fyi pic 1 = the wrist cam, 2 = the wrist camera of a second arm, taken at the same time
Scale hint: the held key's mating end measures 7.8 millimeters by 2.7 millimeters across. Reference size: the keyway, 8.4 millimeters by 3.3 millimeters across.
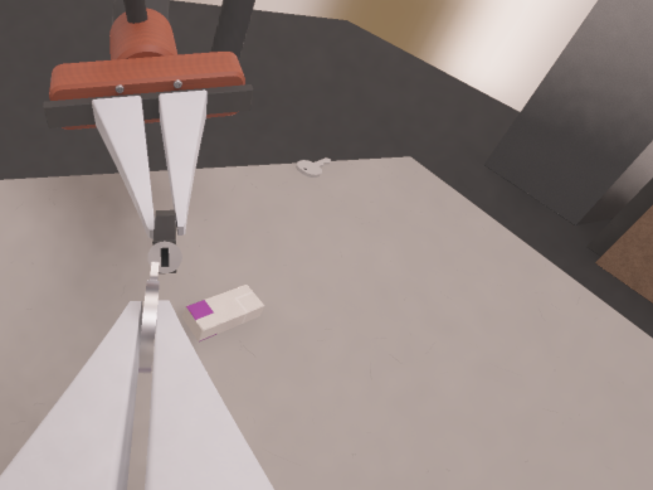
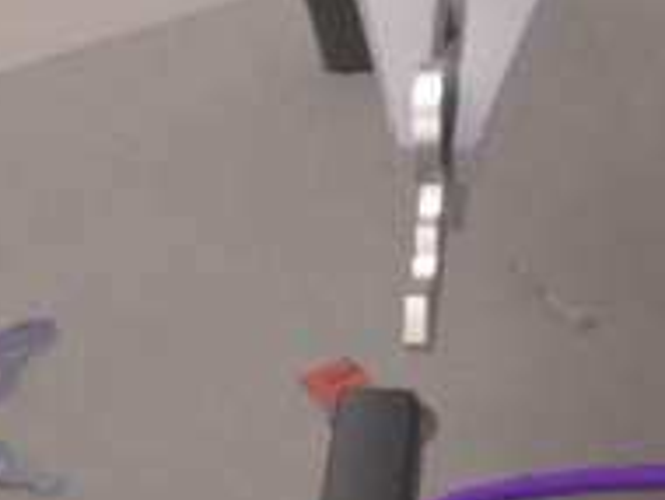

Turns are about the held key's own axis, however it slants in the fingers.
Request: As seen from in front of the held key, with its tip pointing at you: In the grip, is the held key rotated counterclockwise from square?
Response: Yes
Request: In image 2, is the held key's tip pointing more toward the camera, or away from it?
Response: Toward
